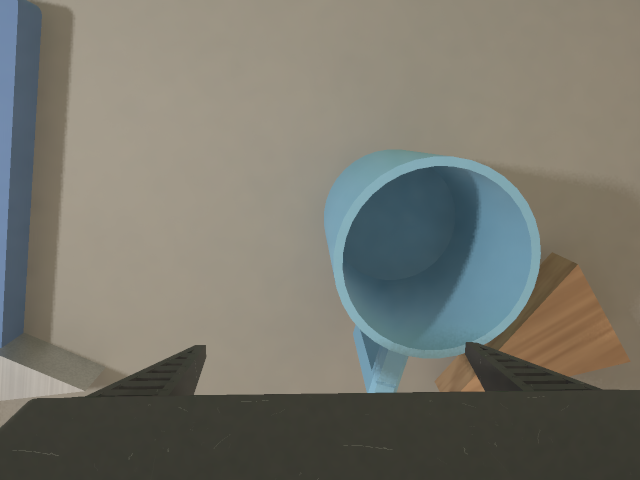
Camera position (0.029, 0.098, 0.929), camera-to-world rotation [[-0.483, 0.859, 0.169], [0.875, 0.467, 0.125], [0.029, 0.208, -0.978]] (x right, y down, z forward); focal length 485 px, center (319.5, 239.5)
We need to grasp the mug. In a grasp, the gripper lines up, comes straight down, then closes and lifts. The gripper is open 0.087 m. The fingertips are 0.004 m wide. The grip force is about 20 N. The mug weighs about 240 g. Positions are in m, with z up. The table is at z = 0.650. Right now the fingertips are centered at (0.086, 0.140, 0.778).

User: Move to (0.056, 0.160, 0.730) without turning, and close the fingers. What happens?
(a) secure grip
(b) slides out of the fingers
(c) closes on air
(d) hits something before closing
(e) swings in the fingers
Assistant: d
